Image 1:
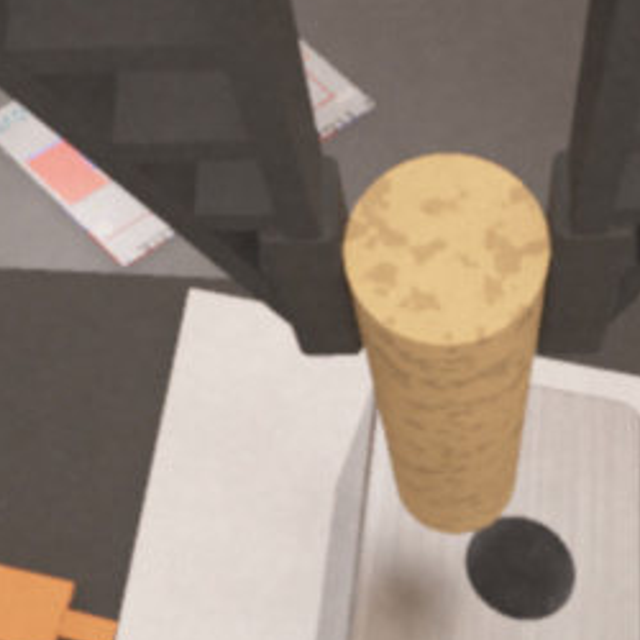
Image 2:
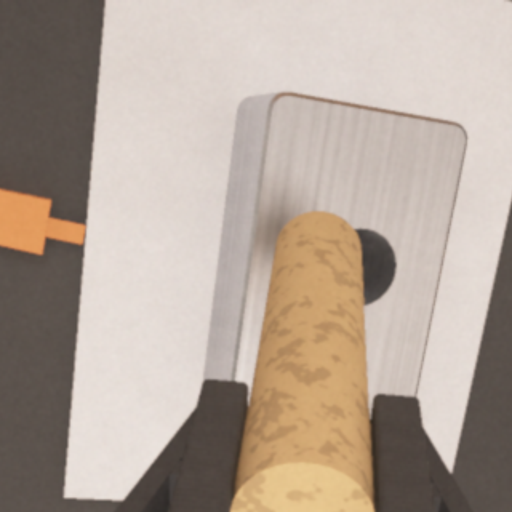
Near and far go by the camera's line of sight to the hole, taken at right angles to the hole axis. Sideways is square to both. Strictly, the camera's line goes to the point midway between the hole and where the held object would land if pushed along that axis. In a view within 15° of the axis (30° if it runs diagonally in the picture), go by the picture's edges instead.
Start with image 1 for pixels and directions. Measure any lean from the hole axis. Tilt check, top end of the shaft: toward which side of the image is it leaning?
Left

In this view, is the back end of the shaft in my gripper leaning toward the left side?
Yes

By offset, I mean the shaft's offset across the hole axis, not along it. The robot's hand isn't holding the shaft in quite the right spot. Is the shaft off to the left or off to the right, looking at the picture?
It's off to the left.

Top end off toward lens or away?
toward
